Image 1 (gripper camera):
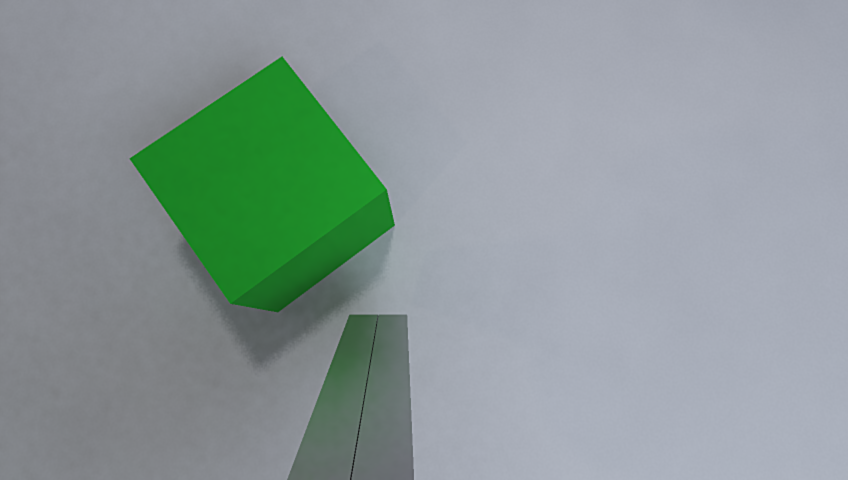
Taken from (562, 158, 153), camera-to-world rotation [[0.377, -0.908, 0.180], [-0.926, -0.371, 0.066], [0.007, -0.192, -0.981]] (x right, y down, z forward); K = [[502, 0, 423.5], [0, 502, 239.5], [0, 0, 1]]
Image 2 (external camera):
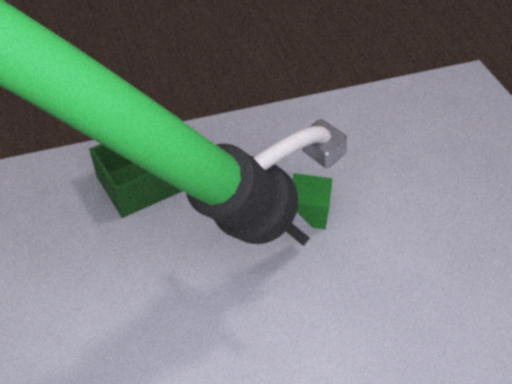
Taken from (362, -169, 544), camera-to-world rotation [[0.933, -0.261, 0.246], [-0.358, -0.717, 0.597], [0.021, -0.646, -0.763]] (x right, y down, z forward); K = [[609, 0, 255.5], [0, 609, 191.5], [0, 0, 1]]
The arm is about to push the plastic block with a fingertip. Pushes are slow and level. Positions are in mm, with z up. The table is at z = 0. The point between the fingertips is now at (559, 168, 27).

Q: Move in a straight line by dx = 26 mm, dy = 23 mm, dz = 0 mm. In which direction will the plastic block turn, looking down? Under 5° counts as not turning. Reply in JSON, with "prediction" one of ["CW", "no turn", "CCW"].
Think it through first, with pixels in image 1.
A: The push goes from (379, 333) to (337, 206).
In image 1, it goes mostly up.
The center of mass is at (279, 196). Projected to the push's height, it's at (271, 188).
The push's line passes right of the center of mass.
Pushing up, right of the center of mass, turns it counterclockwise.
Answer: {"prediction": "CCW"}
